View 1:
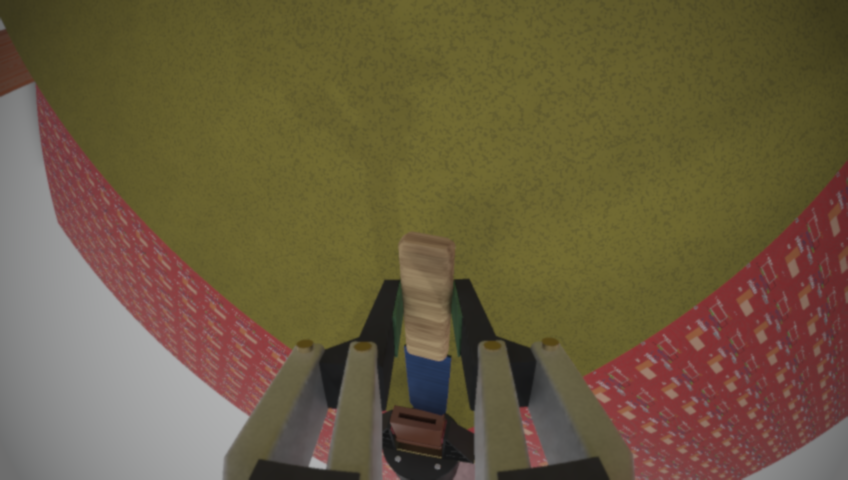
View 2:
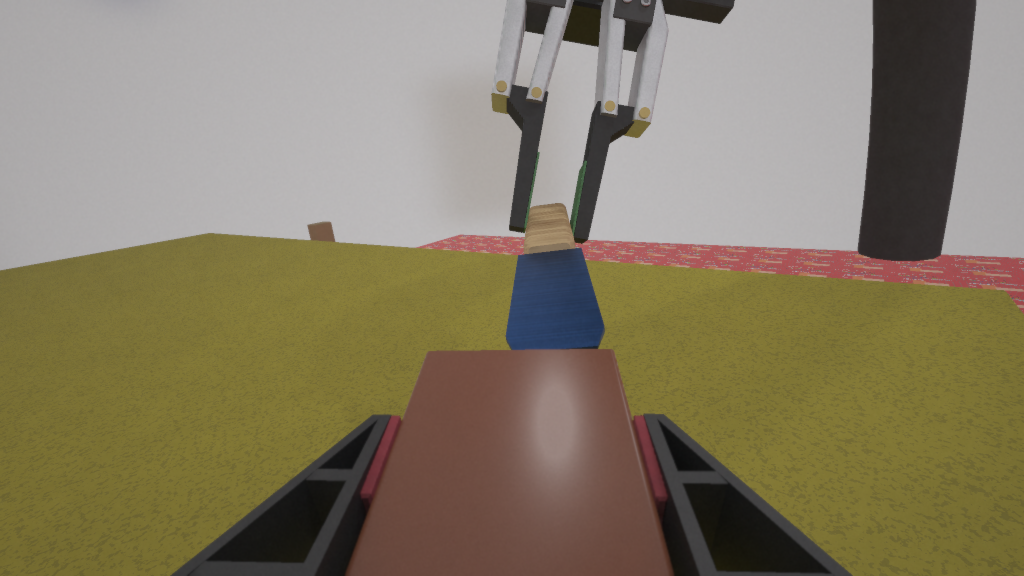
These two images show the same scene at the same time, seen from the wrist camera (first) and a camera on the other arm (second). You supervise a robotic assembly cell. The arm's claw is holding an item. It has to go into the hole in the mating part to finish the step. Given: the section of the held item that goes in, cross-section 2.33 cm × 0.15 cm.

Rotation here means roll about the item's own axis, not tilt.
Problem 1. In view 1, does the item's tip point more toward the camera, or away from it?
Away
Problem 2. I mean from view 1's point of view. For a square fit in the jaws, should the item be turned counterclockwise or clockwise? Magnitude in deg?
Counterclockwise, 18°
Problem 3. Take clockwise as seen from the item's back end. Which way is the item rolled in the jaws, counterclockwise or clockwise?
Clockwise
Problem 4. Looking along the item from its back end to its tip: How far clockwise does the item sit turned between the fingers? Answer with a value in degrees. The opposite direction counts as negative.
18
